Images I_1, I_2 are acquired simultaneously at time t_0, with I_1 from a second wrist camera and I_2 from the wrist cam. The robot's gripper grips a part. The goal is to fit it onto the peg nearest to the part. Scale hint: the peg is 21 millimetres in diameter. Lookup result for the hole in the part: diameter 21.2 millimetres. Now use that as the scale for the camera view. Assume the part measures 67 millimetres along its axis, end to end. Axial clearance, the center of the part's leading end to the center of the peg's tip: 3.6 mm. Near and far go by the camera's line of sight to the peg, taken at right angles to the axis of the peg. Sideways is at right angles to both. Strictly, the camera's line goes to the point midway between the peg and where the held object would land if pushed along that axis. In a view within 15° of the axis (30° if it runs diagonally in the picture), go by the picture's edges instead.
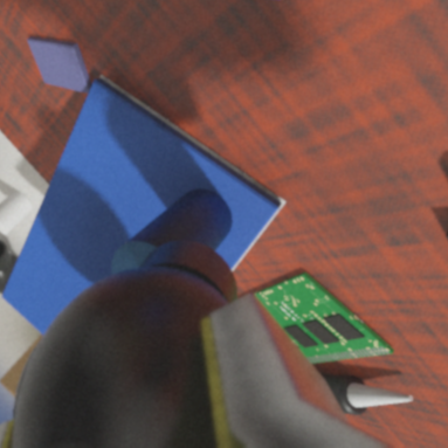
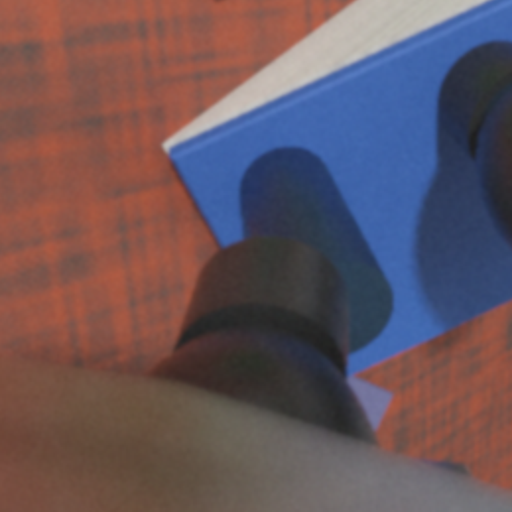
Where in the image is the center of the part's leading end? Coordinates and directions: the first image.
(186, 289)

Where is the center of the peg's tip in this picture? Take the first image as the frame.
(144, 277)

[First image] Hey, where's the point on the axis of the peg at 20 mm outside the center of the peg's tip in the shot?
(105, 317)

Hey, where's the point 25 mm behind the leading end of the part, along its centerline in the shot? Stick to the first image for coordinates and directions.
(166, 337)

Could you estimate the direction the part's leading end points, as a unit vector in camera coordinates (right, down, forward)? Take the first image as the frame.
[0.25, -0.12, 0.96]

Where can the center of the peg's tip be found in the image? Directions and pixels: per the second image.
(336, 312)

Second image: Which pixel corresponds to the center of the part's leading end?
(272, 301)

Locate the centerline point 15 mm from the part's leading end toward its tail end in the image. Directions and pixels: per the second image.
(261, 363)

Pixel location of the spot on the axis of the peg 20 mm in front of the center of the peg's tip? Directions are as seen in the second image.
(369, 390)

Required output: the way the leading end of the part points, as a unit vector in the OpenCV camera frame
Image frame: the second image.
[0.04, -0.50, 0.87]

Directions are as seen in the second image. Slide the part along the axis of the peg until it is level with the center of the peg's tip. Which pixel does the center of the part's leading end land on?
(268, 288)

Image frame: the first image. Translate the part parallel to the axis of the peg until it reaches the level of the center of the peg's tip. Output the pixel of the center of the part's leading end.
(191, 282)

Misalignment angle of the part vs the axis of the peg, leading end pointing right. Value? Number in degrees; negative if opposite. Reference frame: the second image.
15

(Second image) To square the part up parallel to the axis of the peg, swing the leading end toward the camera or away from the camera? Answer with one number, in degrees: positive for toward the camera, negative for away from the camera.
5

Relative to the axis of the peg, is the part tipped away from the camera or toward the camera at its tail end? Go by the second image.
toward

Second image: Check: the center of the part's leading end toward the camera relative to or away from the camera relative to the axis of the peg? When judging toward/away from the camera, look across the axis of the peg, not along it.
toward

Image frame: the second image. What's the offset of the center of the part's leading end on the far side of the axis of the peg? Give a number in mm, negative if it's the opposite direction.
-10

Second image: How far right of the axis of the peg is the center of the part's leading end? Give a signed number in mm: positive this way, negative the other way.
-10

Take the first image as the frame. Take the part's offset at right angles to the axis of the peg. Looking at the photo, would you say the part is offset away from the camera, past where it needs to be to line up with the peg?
No
